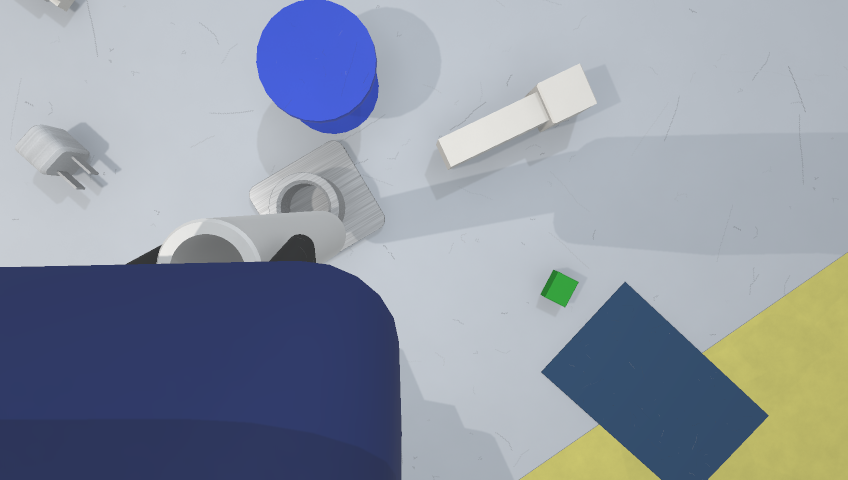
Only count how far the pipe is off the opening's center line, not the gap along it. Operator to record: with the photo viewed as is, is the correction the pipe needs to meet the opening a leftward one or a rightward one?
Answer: Leftward

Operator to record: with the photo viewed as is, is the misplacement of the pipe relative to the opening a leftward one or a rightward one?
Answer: Rightward

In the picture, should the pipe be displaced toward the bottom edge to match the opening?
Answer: No
